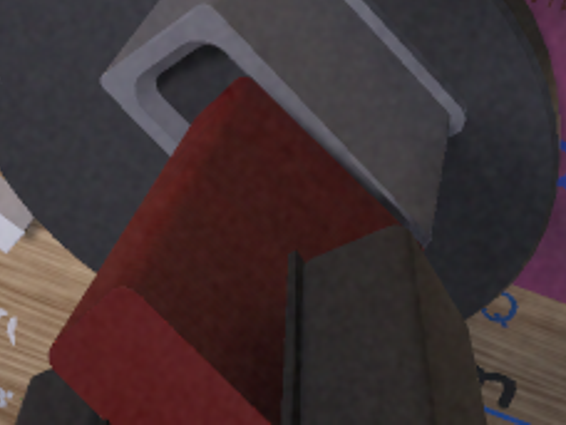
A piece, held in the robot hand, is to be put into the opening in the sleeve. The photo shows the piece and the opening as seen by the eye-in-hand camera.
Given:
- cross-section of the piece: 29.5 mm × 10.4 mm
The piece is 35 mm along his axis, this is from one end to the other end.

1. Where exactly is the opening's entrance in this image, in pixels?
(261, 161)
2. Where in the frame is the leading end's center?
(306, 188)
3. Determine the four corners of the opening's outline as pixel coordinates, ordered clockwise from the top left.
(141, 92), (205, 47), (382, 232), (312, 266)
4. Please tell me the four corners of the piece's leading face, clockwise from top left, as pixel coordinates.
(186, 126), (244, 70), (429, 251), (366, 303)
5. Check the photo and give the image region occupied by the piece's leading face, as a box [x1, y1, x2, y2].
[186, 70, 429, 303]
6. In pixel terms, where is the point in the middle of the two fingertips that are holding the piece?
(248, 340)
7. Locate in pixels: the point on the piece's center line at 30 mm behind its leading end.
(238, 401)
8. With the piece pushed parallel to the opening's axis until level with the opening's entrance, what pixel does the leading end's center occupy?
(312, 172)
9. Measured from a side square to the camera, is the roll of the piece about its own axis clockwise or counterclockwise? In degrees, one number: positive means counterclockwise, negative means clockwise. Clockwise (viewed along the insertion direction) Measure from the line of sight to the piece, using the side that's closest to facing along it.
-27
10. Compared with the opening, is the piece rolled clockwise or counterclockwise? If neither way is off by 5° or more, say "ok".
Counterclockwise
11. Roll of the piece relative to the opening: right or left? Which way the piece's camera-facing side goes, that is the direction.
Left
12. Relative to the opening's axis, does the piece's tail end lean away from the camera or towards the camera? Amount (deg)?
Towards, 14°
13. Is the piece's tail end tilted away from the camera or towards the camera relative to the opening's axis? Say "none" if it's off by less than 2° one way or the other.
Towards
